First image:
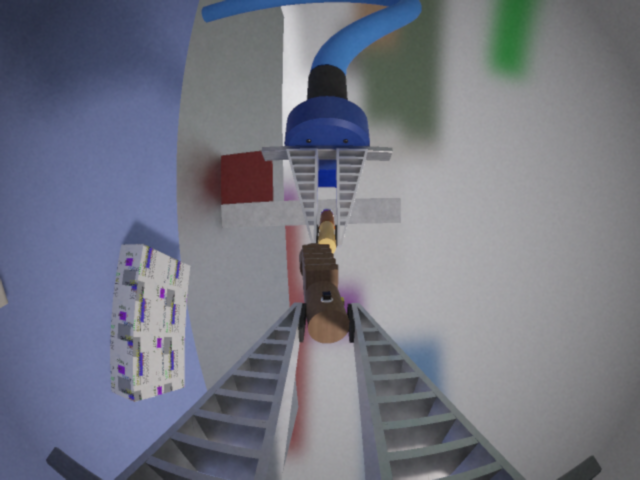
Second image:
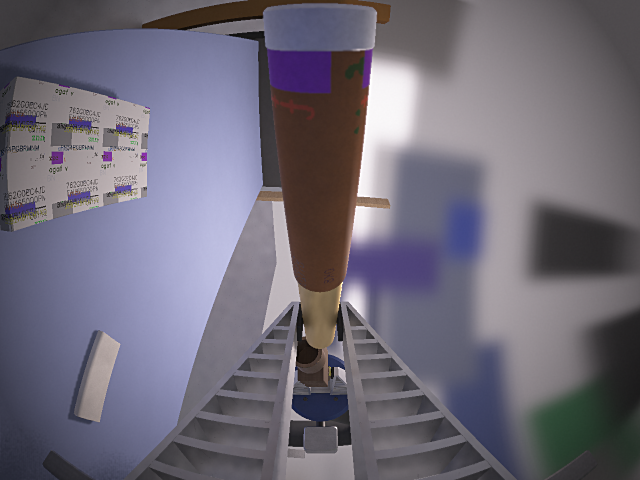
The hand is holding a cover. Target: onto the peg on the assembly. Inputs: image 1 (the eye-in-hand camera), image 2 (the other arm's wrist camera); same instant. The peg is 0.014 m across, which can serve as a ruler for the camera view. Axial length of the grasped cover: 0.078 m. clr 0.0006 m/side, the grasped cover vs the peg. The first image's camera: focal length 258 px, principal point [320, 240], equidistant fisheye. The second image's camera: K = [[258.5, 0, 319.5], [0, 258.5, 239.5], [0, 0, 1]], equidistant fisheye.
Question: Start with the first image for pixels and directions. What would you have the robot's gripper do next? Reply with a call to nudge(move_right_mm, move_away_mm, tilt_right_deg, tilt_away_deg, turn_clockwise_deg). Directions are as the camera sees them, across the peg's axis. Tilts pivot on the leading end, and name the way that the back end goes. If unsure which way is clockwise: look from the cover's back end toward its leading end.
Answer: nudge(8.6, 1.1, -7, 0, 0)
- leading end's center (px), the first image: [313, 256]
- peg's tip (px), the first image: [326, 247]
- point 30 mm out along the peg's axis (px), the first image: [326, 262]
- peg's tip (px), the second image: [319, 335]
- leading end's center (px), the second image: [305, 351]
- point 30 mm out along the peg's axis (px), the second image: [319, 351]
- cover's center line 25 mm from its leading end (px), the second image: [312, 361]
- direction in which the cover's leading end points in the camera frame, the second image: [-0.13, -0.64, -0.76]
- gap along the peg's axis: 24.6 mm
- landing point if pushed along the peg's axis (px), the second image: [302, 338]
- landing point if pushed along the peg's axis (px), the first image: [315, 245]
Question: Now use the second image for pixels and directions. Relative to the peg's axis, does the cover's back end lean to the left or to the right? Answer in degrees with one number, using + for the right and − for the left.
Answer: 7
